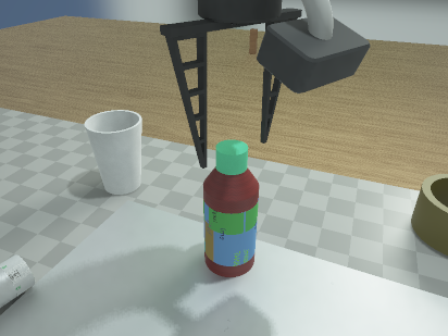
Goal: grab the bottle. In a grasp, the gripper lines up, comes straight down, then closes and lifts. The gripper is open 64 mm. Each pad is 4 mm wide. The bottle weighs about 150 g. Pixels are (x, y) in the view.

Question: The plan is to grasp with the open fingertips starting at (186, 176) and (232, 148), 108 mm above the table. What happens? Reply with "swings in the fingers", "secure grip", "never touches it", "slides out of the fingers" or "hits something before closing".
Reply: never touches it
